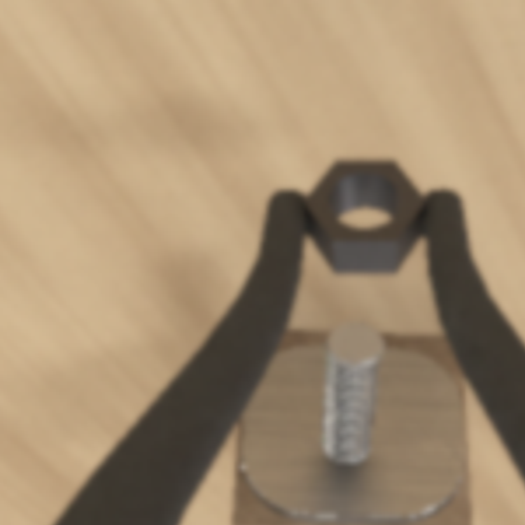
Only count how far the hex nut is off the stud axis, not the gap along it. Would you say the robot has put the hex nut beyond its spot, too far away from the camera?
No
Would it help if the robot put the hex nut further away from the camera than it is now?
Yes
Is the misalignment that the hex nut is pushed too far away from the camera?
No
